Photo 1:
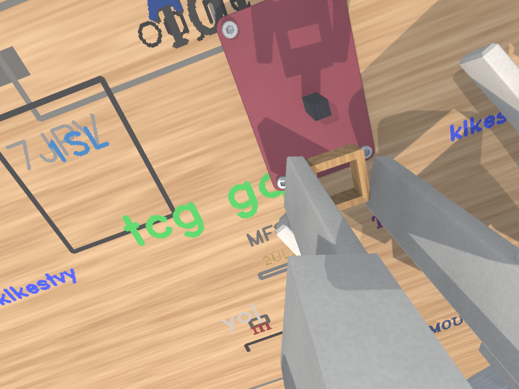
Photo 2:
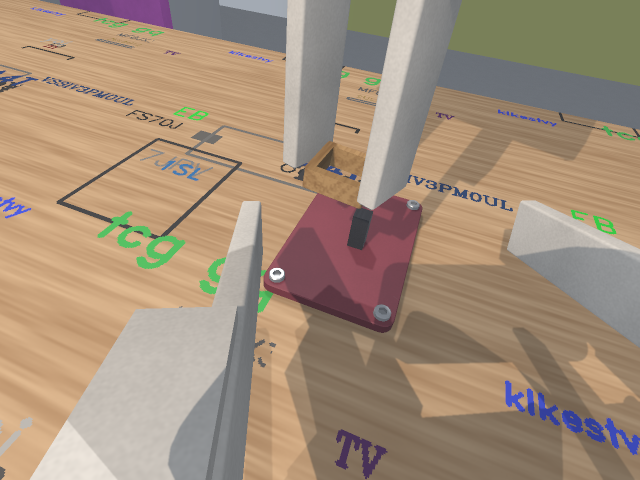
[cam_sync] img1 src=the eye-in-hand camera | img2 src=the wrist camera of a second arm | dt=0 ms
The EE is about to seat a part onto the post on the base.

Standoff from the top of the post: 25 mm
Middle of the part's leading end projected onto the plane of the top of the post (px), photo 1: (315, 155)
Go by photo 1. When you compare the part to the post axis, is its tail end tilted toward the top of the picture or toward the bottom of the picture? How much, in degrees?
1.5 deg up
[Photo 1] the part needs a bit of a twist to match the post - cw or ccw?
ccw
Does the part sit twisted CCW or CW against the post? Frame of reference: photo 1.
It sits twisted 3.0° CW.
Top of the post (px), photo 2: (363, 213)
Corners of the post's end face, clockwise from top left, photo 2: (357, 206), (373, 211), (369, 221), (353, 216)
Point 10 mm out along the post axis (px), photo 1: (328, 115)
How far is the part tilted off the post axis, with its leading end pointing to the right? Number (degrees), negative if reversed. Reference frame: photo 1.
-3.0
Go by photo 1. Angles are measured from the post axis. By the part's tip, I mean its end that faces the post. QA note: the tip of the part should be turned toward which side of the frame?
Right
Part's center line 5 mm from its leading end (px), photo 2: (344, 170)
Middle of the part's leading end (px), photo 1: (332, 176)
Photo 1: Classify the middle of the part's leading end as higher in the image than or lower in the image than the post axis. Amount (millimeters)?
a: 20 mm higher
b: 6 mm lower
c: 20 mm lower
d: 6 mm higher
c
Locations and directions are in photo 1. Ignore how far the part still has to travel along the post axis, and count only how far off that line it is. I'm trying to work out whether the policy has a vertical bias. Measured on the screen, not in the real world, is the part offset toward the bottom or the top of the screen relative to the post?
Bottom
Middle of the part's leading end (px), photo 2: (341, 182)
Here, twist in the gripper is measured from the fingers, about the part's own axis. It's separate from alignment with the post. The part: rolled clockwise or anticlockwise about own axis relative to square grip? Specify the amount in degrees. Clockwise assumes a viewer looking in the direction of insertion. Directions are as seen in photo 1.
17.9 deg anticlockwise
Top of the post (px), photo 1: (321, 110)
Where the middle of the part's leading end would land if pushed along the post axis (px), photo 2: (332, 234)
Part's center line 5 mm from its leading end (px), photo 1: (337, 181)
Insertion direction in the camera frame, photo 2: [-0.09, 0.72, 0.69]
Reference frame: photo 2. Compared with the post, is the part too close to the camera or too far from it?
Too close
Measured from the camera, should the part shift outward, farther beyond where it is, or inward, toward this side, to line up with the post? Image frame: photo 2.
Outward
